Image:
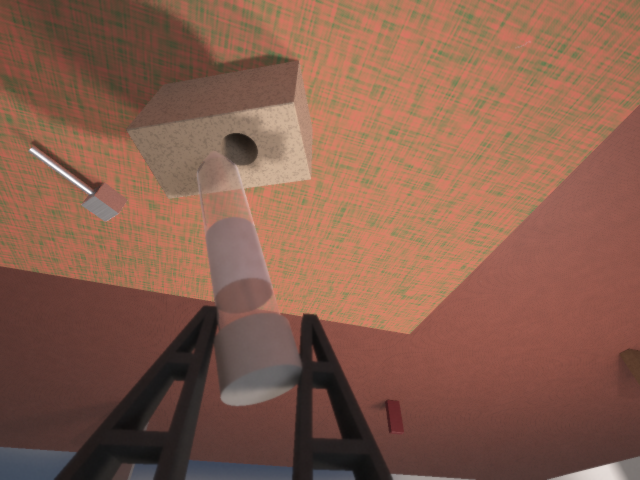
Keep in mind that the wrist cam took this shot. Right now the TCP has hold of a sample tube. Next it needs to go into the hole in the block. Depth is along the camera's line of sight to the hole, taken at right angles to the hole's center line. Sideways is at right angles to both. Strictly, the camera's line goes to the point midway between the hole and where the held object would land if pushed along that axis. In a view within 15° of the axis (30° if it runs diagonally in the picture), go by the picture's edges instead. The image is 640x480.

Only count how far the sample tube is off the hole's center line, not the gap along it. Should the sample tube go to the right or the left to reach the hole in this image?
The right
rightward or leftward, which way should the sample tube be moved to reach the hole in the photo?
rightward
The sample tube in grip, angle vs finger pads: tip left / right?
Left
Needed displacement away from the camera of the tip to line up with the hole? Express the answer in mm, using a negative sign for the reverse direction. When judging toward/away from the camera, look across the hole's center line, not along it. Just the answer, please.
+0.6
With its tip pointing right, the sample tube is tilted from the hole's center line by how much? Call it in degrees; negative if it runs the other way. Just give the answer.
-18
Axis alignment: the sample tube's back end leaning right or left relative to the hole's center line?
Right
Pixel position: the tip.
(214, 155)
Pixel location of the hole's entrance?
(239, 149)
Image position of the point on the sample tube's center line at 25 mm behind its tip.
(221, 188)
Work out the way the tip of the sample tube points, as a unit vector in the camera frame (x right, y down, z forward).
[-0.32, -0.68, 0.65]
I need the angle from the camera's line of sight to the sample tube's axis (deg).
32
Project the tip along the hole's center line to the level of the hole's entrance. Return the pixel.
(220, 140)
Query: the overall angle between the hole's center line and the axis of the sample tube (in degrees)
19
